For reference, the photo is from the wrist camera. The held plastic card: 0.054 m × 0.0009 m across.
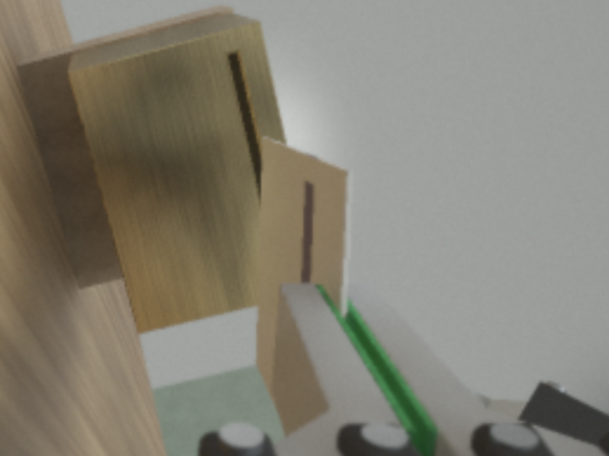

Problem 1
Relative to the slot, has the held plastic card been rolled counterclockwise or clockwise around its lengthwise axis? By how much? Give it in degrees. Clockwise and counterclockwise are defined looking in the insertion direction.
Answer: clockwise, 15 deg
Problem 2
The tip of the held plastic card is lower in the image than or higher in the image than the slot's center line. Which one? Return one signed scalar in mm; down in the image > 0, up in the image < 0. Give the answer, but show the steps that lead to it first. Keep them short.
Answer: Leading end at (260, 251), slot at (258, 165)
Gap along the axis ≈ 10.7 mm
Pushed straight in, it lands at (253, 238)
Its miss has a component of 73.2 px down in the image
Scale that way ≈ 3.97 px/mm
Offset = 73.2 / 3.97 = 18.4 mm
=> 18.4
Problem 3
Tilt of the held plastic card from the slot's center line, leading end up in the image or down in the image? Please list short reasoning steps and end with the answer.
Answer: Leading end at (260, 251)
30 mm back along its center line: (280, 277)
If it were straight, that would be at (286, 293)
The difference has a component of 16.0 px up in the image
At about 4.66 px/mm, that's 16.0 / 4.66 = 3.4 mm
Its back end leans asin(3.4 / 30) = 7° that way, so its leading end points down in the image
=> down
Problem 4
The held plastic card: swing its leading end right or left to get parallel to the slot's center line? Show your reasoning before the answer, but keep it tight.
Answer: Leading end at (260, 251)
30 mm back along its center line: (280, 277)
If it were straight, that would be at (286, 293)
The difference has a component of 5.9 px left
At about 4.93 px/mm, that's 5.9 / 4.93 = 1.2 mm
Its back end leans asin(1.2 / 30) = 2° that way, so its leading end points right
=> left
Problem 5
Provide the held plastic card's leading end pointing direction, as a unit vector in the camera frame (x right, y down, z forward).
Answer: [0.07, -0.12, 0.99]
